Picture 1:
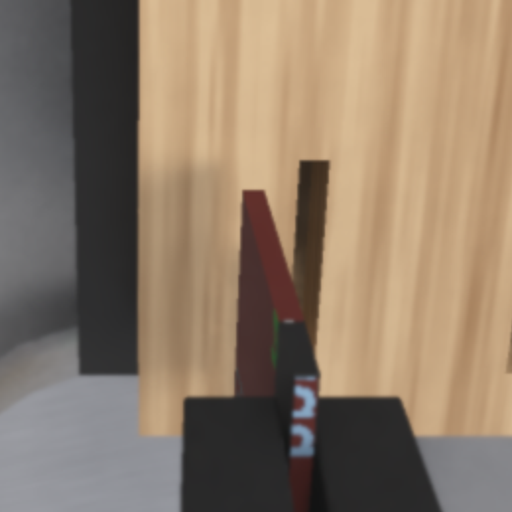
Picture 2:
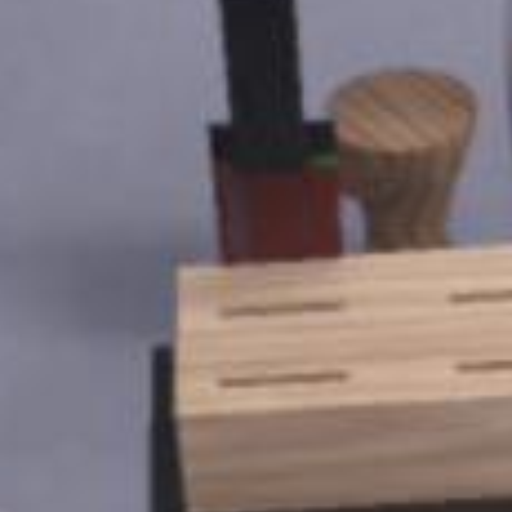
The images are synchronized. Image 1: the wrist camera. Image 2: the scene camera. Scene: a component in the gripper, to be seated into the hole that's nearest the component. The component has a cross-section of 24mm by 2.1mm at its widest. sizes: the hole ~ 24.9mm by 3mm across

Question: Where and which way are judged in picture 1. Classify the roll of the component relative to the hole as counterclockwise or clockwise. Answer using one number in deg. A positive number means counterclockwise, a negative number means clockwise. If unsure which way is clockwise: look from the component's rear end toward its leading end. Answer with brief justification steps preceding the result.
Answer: Across its leading end, its midline runs from (237, 300) to (258, 299)
Matched to the hole, that would run from (237, 300) to (258, 299)
So it's rolled about 0°
So: 0
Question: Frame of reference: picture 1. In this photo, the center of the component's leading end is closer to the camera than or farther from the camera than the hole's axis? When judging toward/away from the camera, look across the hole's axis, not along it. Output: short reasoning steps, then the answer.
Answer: Picture 1: leading end at (248, 300), hole at (307, 271)
Picture 2: leading end at (282, 260), hole at (281, 309)
Let g be the gap along the axis, d the offset away from picture 1's camera, and s the offset to the right in picture 1
s ≈ -6.3 mm
In picture 1 it looks 1.5 mm out along the axis: 0.5 g + 0.87 d + 0.04 s = 1.5
In picture 2 it looks 9.4 mm out along the axis: 0.83 g - 0.09 d - 0.55 s = 9.4
Solving: g = 6.9 mm, d = -2.0 mm
So: Closer
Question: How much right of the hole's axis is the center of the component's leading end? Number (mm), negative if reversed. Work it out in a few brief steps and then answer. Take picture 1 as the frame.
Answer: Leading end at (248, 300), hole at (307, 271)
Gap along the axis ≈ 7.0 mm
Pushed straight in, it lands at (243, 265)
Its miss has a component of 61.9 px left
Scale that way ≈ 9.82 px/mm
Offset = 61.9 / 9.82 = 6.3 mm
So: -6.3
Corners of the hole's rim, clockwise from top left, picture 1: (299, 159), (330, 159), (314, 373), (286, 373)
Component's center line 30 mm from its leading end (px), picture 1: (294, 488)
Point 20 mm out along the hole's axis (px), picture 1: (330, 378)
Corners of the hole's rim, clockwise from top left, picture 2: (218, 309), (345, 301), (345, 309), (218, 318)
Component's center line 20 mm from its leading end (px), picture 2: (275, 174)
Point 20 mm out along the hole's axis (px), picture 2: (274, 221)
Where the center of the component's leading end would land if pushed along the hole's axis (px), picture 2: (284, 290)
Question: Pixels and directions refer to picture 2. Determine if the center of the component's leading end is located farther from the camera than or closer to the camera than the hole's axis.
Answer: Farther
